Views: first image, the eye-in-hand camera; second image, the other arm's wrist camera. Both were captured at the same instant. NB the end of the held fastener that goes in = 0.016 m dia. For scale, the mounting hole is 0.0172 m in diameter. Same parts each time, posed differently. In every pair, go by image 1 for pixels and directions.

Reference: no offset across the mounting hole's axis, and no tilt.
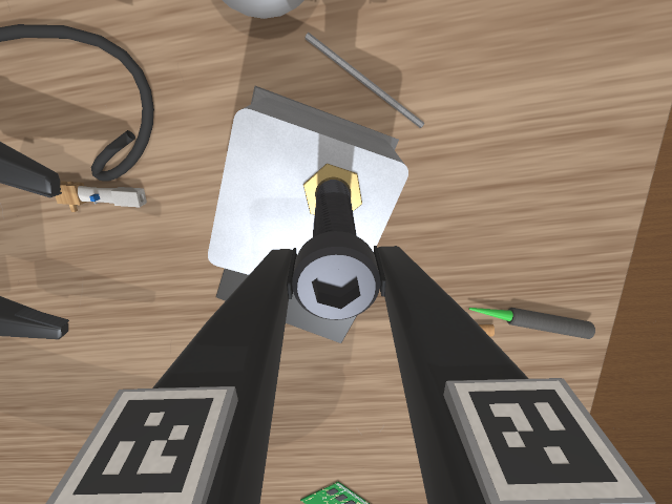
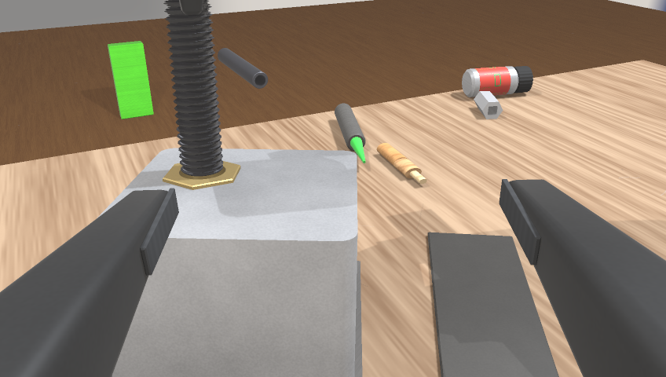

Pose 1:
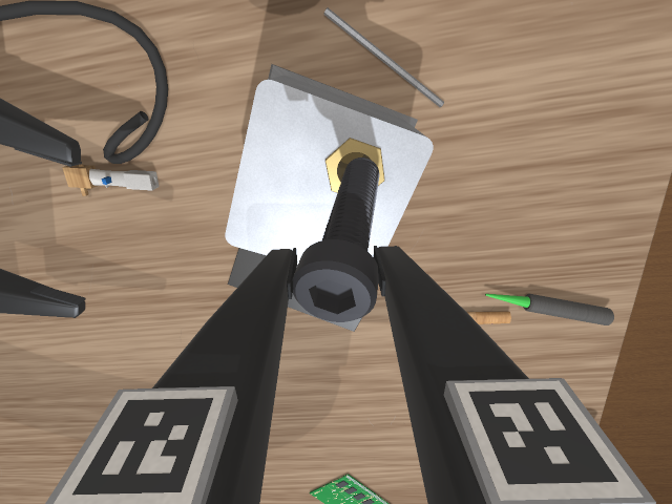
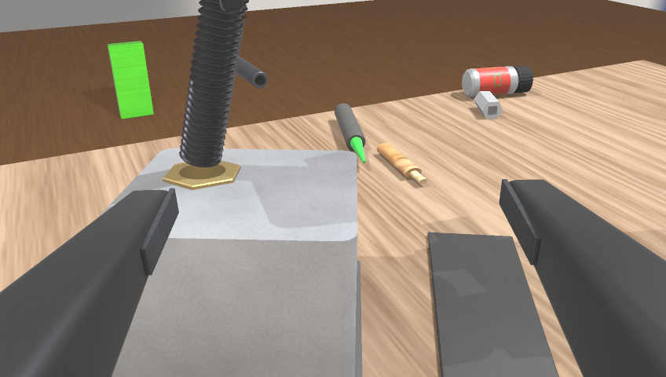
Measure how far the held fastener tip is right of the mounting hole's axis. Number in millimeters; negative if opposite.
+2.7
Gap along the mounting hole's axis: 4.4 mm
